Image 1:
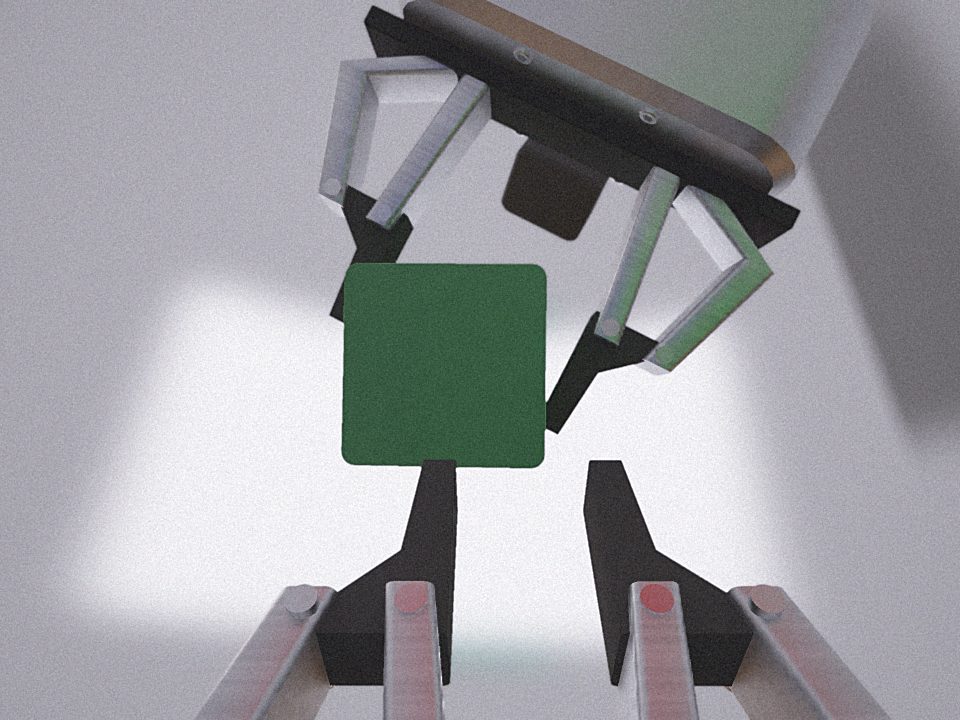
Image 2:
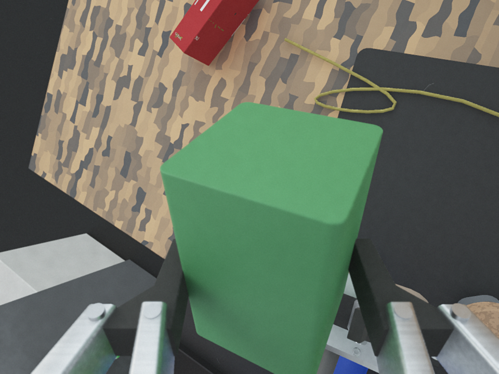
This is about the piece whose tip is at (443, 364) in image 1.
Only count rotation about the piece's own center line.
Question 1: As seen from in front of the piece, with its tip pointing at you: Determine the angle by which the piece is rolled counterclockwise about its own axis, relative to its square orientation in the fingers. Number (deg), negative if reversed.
+26.8

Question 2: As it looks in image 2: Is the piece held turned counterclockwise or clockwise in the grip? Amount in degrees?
26.8 degrees clockwise

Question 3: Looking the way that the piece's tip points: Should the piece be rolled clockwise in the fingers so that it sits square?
No

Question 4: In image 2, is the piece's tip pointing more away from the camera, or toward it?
Away
